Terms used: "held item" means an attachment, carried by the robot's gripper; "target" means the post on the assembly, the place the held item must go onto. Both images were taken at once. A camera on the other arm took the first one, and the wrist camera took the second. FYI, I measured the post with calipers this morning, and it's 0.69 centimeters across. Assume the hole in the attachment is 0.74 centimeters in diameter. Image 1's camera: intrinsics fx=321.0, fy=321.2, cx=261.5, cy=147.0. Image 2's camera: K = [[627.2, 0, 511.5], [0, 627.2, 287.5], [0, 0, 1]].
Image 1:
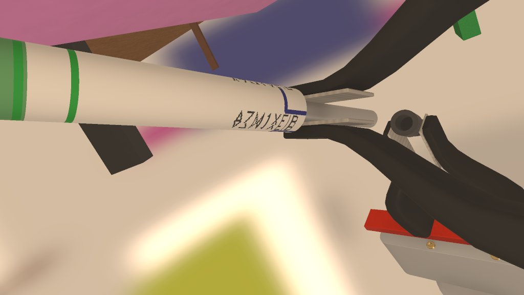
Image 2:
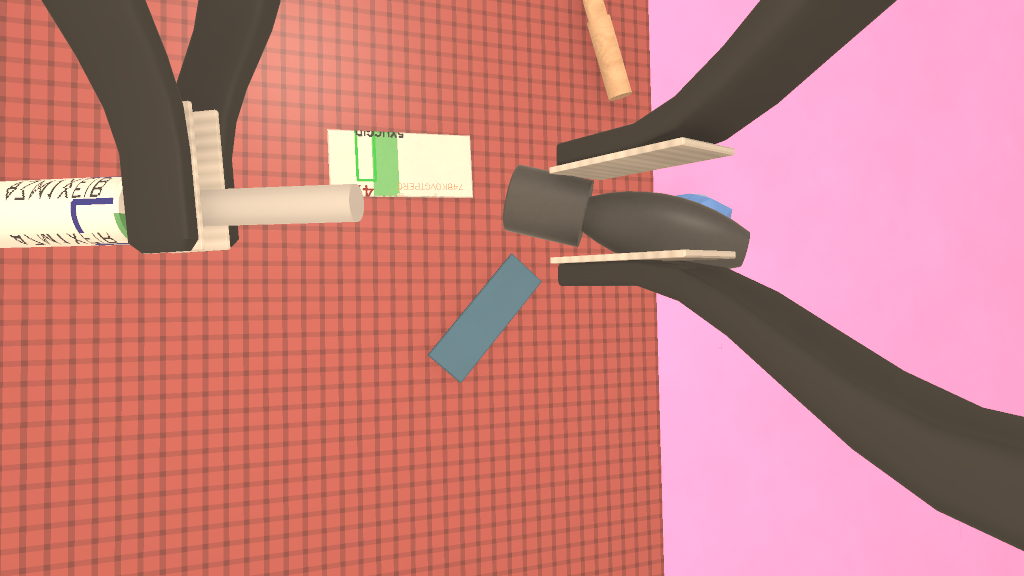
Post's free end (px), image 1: (369, 119)
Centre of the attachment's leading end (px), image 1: (403, 122)
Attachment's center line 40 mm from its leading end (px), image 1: (419, 128)
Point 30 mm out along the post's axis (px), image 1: (405, 122)
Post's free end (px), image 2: (356, 202)
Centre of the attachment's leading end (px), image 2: (511, 197)
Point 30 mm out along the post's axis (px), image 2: (520, 197)
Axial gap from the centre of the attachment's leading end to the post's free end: 29 mm
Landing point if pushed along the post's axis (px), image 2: (356, 202)
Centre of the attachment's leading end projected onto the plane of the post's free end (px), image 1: (369, 118)
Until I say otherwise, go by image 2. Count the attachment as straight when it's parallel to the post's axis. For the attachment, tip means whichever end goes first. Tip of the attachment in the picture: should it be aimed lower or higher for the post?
lower
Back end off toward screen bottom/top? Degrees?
Toward screen bottom, 14.2°
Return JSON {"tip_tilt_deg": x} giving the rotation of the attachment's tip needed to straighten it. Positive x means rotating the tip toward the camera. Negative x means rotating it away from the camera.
{"tip_tilt_deg": 2.3}
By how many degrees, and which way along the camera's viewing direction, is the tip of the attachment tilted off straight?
2.3° away from the camera
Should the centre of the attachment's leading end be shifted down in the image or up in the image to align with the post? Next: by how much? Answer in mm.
0 mm
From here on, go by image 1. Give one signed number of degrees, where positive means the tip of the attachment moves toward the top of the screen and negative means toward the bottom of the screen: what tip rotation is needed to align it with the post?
-3.5
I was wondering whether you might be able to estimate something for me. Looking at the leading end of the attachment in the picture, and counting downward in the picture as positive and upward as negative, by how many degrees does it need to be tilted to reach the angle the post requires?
+3.5°
